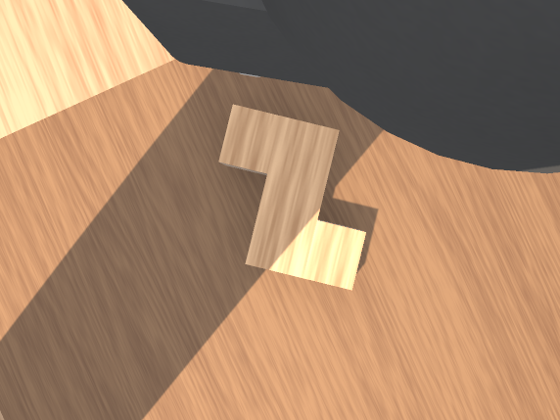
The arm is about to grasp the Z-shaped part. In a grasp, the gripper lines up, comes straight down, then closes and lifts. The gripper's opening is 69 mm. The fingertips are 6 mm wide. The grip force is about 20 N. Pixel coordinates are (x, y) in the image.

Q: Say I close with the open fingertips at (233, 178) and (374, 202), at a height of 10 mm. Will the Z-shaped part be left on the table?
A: No
